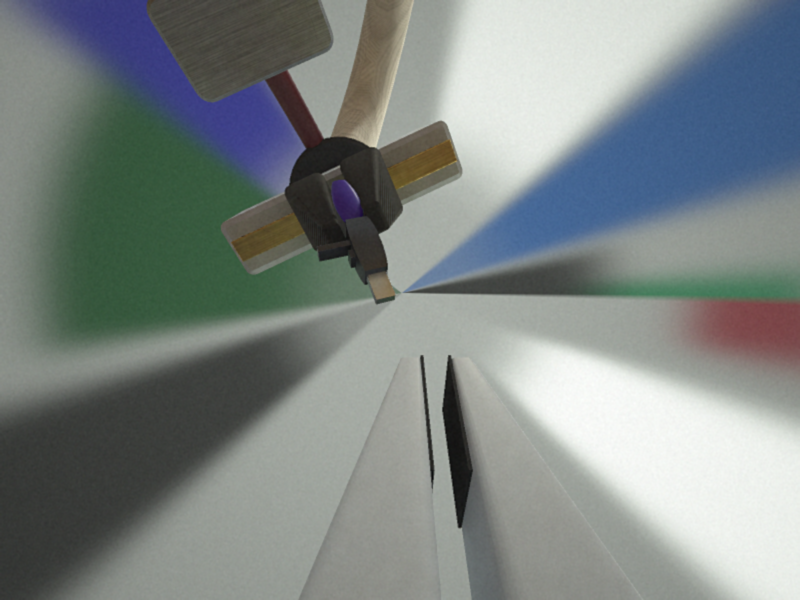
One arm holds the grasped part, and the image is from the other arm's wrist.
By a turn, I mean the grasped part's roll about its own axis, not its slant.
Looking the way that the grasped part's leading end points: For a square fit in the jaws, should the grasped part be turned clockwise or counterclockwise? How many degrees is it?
Clockwise, 18 degrees
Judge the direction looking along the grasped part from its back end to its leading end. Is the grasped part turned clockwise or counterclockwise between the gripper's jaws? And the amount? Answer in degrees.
Counterclockwise, 18 degrees
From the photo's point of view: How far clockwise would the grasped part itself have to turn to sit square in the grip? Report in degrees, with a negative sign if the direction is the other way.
-18
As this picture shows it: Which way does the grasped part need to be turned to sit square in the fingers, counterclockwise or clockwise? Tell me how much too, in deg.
Counterclockwise, 18 degrees
